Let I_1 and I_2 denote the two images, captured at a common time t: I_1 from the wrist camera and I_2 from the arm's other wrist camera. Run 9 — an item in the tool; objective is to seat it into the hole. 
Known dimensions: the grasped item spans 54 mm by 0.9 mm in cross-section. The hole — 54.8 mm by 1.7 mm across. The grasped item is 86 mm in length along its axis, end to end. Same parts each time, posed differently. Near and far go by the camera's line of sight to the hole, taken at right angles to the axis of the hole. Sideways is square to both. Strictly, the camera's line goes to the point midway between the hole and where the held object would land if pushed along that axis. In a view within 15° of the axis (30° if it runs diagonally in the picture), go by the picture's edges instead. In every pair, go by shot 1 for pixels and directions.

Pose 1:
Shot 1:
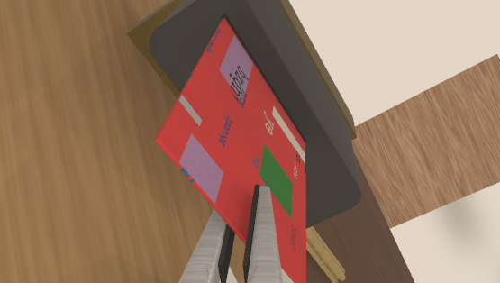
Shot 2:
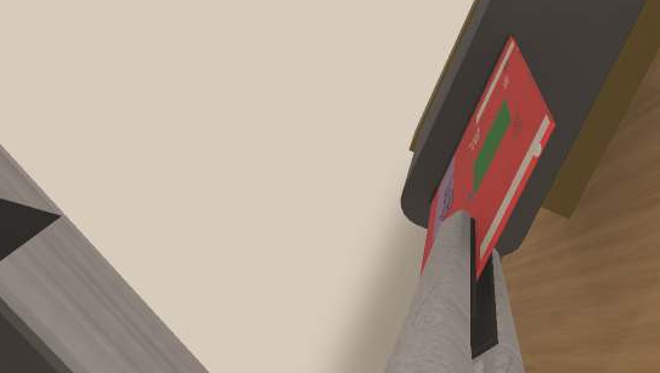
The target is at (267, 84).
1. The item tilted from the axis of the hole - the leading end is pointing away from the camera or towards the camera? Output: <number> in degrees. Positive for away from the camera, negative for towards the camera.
0

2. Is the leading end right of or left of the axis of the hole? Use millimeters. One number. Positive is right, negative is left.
0.0

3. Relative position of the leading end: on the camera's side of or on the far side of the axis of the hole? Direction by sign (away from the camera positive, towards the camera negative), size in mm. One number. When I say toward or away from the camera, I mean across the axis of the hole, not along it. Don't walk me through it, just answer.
0.3

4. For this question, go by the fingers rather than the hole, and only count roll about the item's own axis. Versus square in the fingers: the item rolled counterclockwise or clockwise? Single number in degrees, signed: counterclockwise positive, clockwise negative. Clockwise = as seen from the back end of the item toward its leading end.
30

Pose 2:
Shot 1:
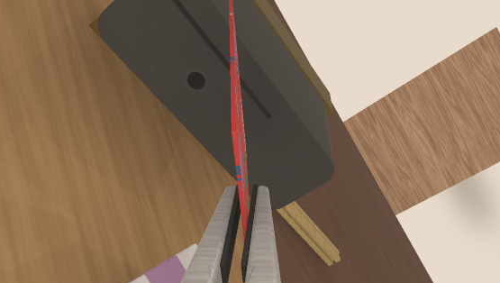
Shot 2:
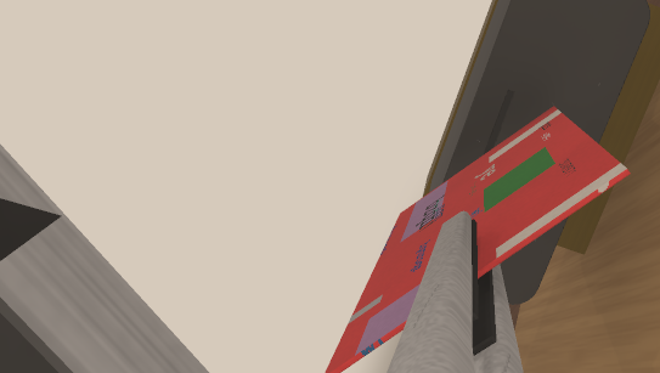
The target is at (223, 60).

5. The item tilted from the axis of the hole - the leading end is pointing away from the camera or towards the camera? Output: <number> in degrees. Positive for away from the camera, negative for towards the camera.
-1

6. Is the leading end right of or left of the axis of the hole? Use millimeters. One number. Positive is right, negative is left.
6.0

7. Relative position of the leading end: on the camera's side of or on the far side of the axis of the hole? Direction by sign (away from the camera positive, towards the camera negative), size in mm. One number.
1.2

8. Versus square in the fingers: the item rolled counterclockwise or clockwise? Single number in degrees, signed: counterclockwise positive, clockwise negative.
0

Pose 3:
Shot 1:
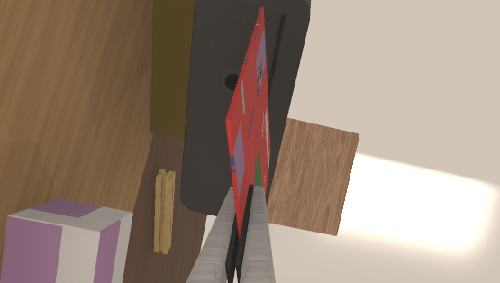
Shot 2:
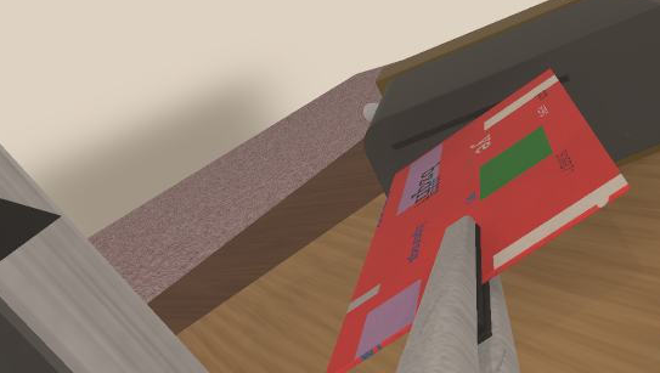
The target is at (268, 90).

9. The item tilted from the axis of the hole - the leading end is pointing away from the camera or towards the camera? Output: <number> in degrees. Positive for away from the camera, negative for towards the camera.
2

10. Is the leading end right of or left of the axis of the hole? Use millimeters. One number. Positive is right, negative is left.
-0.9

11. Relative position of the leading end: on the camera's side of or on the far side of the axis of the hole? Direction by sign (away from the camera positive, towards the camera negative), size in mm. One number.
-3.0

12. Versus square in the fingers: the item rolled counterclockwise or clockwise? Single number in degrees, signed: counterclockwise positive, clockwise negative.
0
